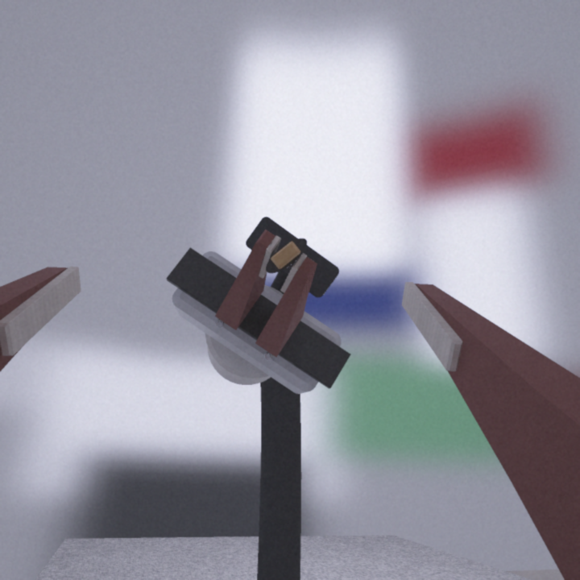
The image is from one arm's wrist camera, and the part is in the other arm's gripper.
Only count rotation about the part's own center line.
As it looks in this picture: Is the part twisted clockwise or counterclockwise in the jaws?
Clockwise

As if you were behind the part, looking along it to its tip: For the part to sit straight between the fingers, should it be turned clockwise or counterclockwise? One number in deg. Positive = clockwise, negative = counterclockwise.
+18

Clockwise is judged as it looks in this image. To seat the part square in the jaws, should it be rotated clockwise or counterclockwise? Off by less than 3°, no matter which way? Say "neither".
Counterclockwise

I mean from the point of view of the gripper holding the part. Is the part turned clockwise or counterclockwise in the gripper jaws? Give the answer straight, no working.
Counterclockwise
